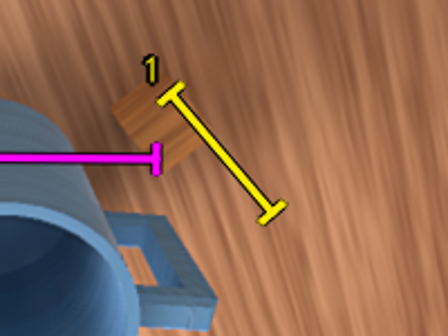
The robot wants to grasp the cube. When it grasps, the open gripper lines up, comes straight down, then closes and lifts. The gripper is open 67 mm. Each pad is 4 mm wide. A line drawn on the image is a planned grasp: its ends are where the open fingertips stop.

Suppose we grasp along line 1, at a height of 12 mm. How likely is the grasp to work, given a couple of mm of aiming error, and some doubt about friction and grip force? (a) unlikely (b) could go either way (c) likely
a
